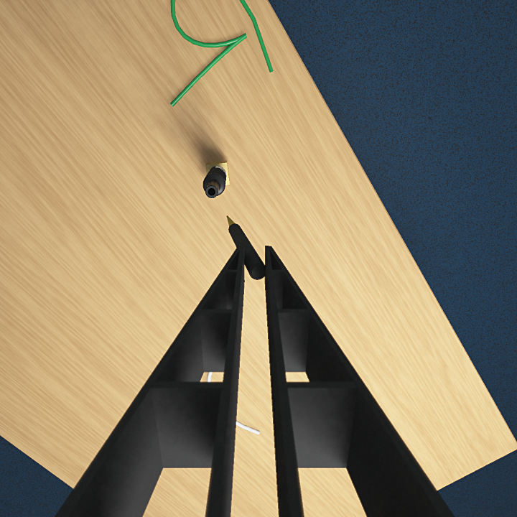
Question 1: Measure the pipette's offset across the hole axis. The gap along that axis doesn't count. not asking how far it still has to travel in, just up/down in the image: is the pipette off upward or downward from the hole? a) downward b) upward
a
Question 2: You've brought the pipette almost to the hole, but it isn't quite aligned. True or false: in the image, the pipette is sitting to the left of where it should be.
False
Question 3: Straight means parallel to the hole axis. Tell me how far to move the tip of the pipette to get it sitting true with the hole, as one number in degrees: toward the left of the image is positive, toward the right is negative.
-7°
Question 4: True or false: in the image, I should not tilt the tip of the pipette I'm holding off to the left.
True
